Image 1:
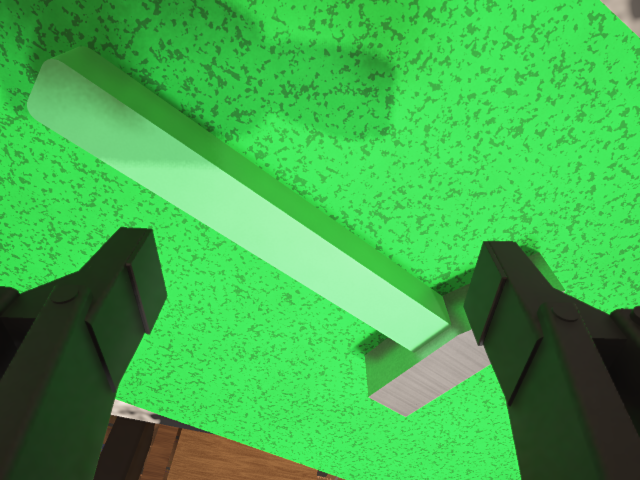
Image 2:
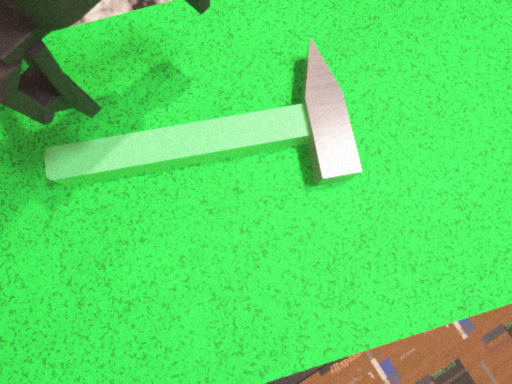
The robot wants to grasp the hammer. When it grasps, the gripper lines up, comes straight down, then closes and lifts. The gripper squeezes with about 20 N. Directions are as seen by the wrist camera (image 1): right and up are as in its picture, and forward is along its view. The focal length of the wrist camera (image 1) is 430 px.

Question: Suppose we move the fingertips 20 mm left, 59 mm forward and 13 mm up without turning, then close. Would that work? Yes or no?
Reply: No

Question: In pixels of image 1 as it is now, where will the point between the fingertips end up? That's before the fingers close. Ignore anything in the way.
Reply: (267, 226)

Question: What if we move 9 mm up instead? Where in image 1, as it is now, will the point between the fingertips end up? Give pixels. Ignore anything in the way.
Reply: (316, 234)

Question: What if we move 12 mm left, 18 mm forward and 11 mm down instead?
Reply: (277, 302)
